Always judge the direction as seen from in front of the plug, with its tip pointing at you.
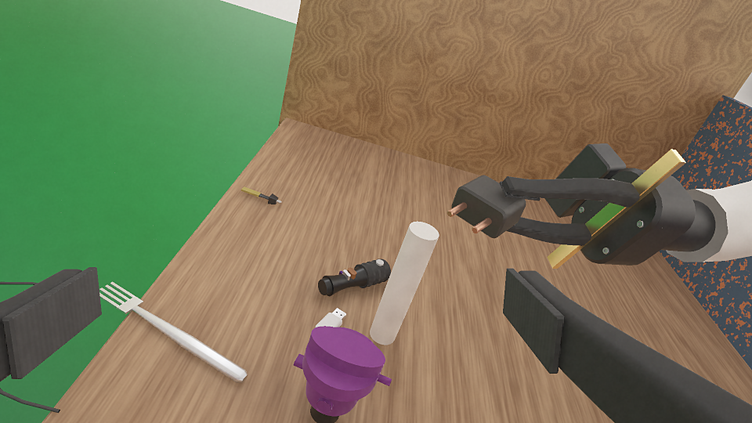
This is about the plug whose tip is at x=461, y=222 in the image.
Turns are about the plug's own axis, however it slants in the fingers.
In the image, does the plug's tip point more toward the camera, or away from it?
toward

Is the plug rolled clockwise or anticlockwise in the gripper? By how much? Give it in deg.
anticlockwise, 16°

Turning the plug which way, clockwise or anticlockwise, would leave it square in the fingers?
clockwise
